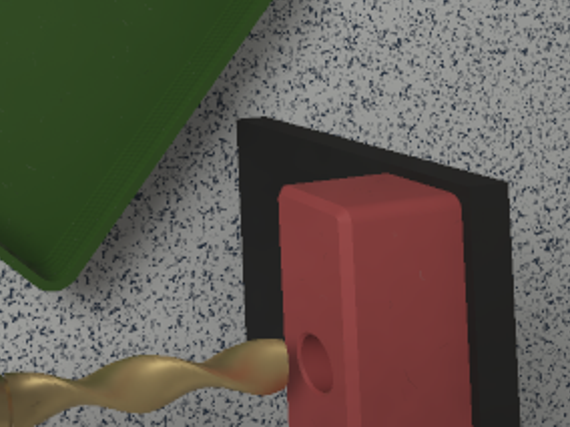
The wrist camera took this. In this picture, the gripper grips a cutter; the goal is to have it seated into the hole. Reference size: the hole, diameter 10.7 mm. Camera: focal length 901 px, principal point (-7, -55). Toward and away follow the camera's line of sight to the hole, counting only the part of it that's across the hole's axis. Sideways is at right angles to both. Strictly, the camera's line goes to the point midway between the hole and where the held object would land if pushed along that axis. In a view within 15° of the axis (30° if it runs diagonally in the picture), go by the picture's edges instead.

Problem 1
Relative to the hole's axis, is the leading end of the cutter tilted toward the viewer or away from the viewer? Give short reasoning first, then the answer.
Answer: Leading end at (282, 364)
50 mm back along its center line: (45, 397)
If it were straight, that would be at (50, 405)
The difference has a component of 4.3 px away from the viewer
At about 1.46 px/mm, that's 4.3 / 1.46 = 2.9 mm
Its back end leans asin(2.9 / 50) = 3° that way, so its leading end points toward the viewer
=> toward

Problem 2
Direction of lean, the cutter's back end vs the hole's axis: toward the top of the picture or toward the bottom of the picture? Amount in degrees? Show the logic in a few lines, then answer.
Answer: Leading end at (282, 364)
50 mm back along its center line: (45, 397)
If it were straight, that would be at (50, 405)
The difference has a component of 9.3 px toward the top of the picture
At about 5.89 px/mm, that's 9.3 / 5.89 = 1.6 mm
Its back end leans asin(1.6 / 50) = 2° that way, so its leading end points toward the bottom of the picture
=> up, 2°

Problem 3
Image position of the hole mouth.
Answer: (314, 363)

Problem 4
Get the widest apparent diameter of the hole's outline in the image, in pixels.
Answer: 60 px

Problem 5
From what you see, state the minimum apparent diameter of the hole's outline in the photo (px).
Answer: 28 px

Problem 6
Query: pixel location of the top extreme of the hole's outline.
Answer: (305, 335)

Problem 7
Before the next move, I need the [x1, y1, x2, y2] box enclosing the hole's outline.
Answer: [298, 335, 331, 393]

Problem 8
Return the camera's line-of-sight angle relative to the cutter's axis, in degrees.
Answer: 64°

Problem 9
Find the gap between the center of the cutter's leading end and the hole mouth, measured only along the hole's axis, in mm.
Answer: 5.7 mm

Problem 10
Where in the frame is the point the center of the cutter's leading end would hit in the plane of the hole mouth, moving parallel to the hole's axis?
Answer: (306, 359)
